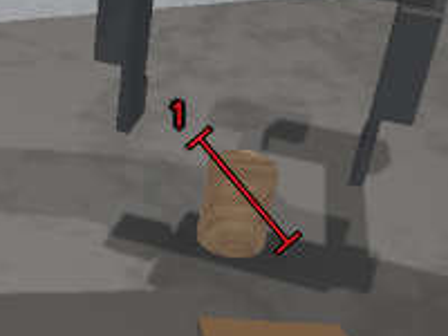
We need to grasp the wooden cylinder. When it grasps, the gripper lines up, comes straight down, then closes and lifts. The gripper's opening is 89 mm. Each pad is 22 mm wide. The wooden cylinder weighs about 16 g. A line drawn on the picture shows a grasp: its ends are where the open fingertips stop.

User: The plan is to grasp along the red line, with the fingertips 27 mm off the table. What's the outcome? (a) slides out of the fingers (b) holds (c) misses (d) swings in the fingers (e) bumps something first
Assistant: b
